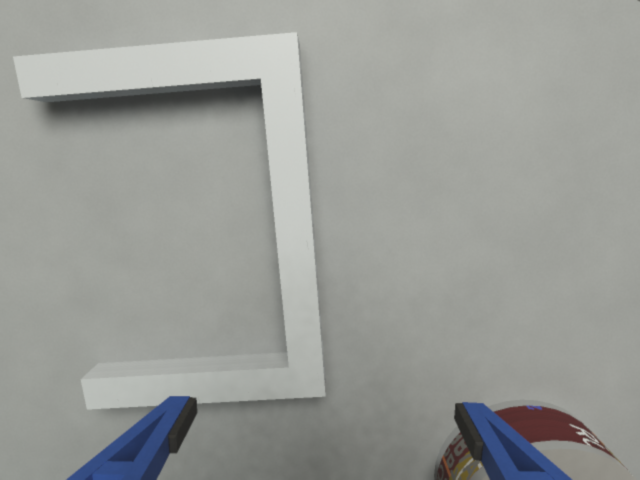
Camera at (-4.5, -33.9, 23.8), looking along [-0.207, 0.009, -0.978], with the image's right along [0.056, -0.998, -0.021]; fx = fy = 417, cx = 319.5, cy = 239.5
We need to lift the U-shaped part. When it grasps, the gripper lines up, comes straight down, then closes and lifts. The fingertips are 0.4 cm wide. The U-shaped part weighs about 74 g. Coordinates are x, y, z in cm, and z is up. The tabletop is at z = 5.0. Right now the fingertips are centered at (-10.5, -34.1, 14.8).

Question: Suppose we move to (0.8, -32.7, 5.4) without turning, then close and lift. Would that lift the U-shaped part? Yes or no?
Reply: No

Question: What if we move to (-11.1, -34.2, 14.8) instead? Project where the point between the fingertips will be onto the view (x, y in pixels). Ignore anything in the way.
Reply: (327, 431)
